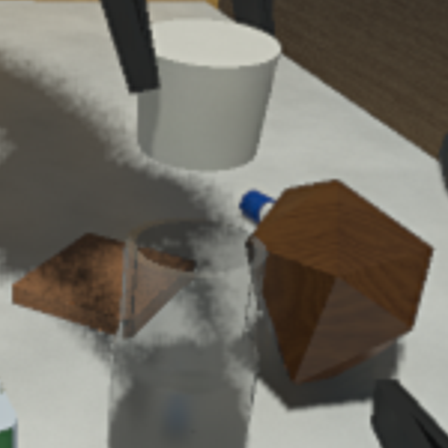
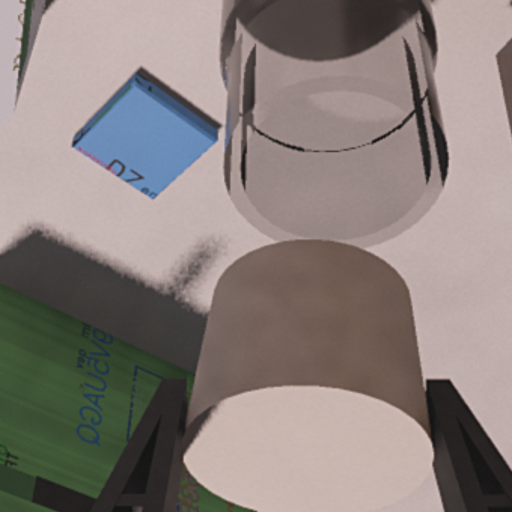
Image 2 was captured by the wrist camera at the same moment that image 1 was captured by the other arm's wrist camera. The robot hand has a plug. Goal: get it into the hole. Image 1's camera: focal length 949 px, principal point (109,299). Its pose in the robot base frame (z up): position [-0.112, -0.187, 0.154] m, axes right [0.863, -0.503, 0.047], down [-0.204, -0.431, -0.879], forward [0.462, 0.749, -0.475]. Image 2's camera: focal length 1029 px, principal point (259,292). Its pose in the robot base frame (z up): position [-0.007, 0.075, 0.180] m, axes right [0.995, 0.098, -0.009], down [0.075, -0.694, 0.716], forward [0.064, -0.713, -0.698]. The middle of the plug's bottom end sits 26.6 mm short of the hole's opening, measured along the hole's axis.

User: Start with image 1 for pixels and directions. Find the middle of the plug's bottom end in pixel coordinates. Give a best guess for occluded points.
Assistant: (197,144)
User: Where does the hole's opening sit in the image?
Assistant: (195,245)
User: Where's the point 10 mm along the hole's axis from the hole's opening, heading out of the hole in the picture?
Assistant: (199,207)
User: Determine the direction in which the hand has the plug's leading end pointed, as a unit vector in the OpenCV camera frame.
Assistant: [-0.05, 0.83, 0.55]
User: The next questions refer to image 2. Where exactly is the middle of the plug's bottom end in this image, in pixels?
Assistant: (311,306)
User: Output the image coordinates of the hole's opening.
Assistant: (335,170)
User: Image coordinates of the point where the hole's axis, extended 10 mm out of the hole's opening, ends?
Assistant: (338,214)
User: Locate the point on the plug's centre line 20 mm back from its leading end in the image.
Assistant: (307,433)
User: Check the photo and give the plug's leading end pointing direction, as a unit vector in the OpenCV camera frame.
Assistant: [0.06, -0.77, 0.64]
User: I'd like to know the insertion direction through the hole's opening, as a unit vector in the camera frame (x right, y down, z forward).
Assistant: [0.01, -0.72, 0.70]
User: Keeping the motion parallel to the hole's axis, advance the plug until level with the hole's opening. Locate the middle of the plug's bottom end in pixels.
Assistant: (306,180)
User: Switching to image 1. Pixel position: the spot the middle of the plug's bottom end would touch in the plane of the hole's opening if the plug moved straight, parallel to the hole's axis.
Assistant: (186,252)
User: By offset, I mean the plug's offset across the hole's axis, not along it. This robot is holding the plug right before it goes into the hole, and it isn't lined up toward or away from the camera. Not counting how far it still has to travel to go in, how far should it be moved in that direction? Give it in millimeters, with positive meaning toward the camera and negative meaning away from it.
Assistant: -4.2 mm
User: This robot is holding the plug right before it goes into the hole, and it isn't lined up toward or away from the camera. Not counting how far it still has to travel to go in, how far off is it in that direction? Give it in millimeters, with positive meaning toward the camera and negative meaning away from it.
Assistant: +4.2 mm
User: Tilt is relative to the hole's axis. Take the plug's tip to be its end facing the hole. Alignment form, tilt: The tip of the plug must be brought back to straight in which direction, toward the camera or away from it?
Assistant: The tip must be brought back 5° toward the camera.
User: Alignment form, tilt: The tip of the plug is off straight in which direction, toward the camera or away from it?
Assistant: The tip is off straight by 5° away from the camera.
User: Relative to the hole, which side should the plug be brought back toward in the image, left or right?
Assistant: Right
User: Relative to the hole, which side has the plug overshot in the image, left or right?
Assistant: Left
